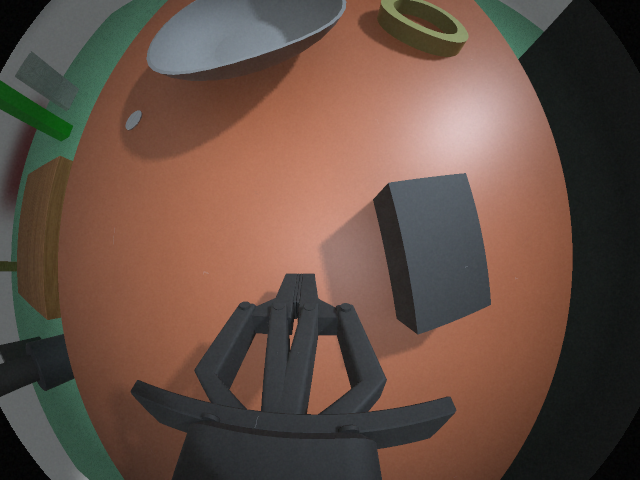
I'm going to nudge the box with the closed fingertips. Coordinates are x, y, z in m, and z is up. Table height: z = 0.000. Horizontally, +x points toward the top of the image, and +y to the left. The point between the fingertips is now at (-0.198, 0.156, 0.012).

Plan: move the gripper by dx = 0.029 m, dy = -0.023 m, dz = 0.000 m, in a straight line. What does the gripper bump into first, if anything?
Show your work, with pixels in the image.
Path of the gripper's tip: (300, 281) to (341, 231)
Height above the table: 0.012 m to 0.012 m
Nothing is in the way.
Answer: Nothing
